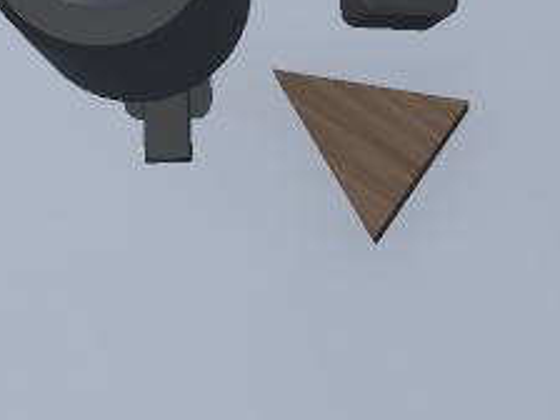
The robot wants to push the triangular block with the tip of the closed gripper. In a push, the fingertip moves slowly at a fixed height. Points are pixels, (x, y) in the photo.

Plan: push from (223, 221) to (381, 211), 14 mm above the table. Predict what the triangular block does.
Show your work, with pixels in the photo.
In the photo, it goes mostly right.
The center of mass is at (372, 140).
The push's line passes below the center of mass.
Pushing right, below the center of mass, turns it counterclockwise.
Answer: It slides, and turns counterclockwise by about 25° (seen from above).
